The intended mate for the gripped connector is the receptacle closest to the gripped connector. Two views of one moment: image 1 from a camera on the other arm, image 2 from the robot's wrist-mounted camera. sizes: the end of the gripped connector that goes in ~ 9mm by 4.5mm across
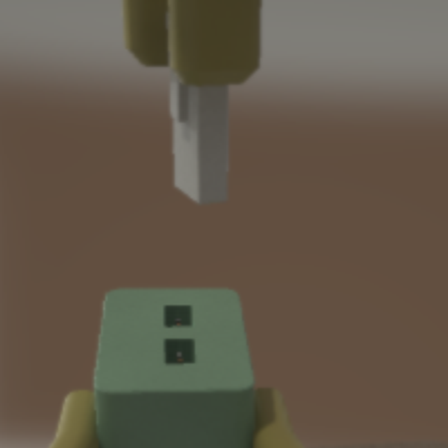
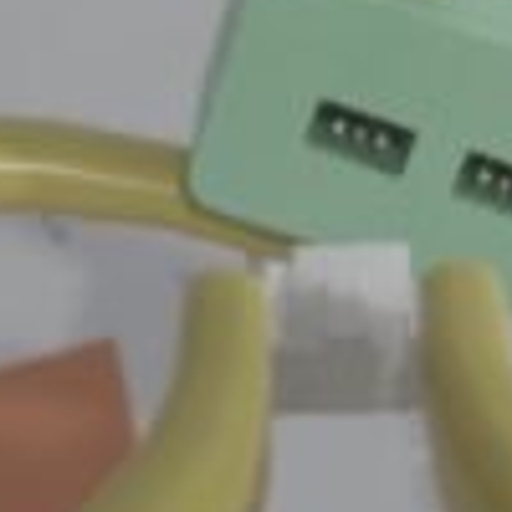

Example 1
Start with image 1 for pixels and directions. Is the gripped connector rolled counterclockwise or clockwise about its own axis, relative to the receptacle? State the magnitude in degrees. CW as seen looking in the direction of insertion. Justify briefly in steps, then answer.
Across its tip, its midline runs from (186, 195) to (215, 192)
Matched to the receptacle, that would run from (184, 194) to (216, 194)
So it's rolled about 21° counterclockwise
=> counterclockwise, 21 degrees
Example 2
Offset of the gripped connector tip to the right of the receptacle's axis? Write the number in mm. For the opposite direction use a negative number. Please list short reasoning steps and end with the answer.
Tip at (200, 194), receptacle at (179, 350)
Gap along the axis ≈ 24.2 mm
Pushed straight in, it lands at (202, 350)
Its miss has a component of 22.7 px right
Scale that way ≈ 6.49 px/mm
Offset = 22.7 / 6.49 = 3.5 mm
=> 3.5
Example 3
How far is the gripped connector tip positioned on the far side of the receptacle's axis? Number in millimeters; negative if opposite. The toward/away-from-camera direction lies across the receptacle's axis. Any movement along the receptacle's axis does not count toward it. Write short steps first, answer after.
Image 1: tip at (200, 194), receptacle at (179, 350)
Image 2: tip at (350, 270), receptacle at (360, 138)
Let g be the gap along the axis, d the offset away from image 1's camera, and s the offset to the right in image 1
s ≈ 3.5 mm
In image 1 it looks 22.0 mm out along the axis: 0.91 g + 0.42 d - 0.01 s = 22.0
In image 2 it looks -1.4 mm across the axis (right is positive): 0.92 d - 0.4 s = -1.4
Solving: g = 24.2 mm, d = 0.0 mm
=> 0.0
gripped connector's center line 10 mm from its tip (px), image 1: (200, 120)
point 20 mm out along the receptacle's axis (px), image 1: (176, 223)
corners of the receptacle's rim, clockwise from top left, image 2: (319, 96), (419, 131), (401, 180), (302, 146)
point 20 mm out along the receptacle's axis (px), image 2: (365, 213)
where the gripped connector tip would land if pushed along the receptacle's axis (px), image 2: (347, 174)
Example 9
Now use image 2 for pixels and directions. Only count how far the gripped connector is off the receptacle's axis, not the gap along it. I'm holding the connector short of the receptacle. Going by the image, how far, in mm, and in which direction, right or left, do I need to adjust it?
1.4 mm, right
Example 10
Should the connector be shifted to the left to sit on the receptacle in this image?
No
